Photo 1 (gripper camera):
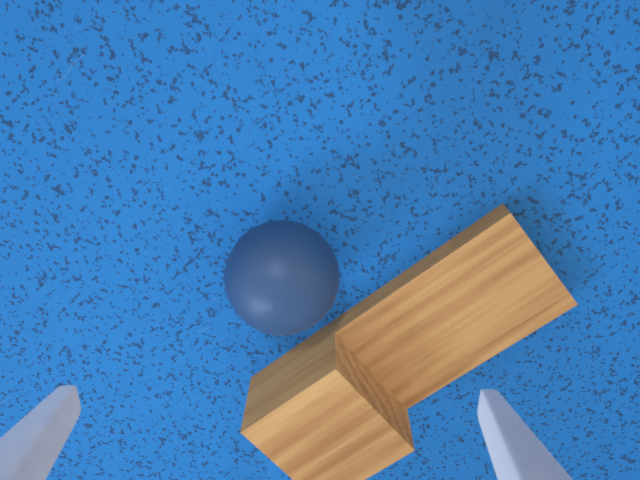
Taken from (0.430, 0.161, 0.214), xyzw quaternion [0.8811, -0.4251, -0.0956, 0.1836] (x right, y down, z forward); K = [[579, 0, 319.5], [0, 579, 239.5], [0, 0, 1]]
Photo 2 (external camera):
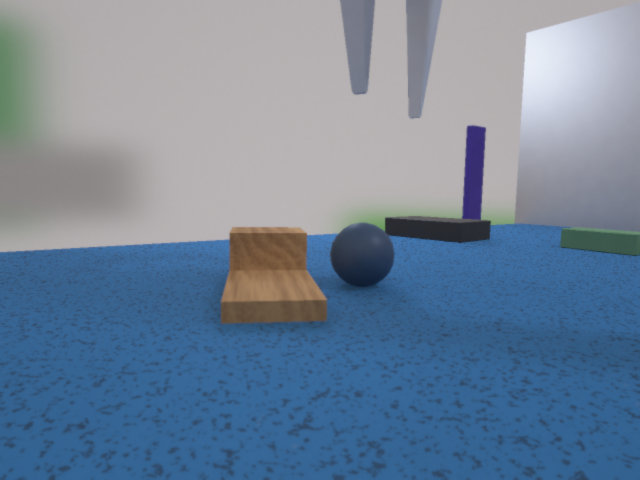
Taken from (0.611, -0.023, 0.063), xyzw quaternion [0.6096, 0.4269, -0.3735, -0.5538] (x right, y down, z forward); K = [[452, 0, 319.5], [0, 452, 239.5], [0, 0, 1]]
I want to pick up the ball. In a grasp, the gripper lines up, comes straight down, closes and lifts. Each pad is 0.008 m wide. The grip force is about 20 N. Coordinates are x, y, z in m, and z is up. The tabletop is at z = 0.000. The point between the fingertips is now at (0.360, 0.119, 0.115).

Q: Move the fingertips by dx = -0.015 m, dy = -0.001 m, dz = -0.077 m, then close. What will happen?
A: It slips out of the fingers as they lift.
